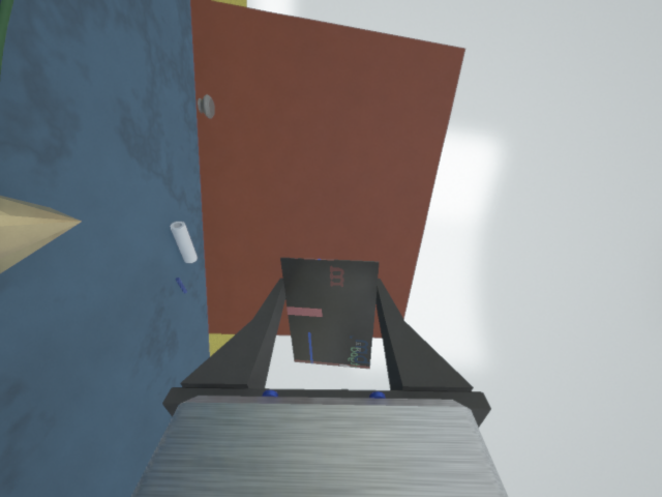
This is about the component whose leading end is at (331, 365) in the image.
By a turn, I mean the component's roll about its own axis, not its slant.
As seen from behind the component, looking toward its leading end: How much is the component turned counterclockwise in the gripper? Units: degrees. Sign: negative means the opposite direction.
-5
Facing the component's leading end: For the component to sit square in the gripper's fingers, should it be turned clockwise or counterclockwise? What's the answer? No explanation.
clockwise
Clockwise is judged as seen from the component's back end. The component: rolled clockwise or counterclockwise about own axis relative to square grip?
clockwise
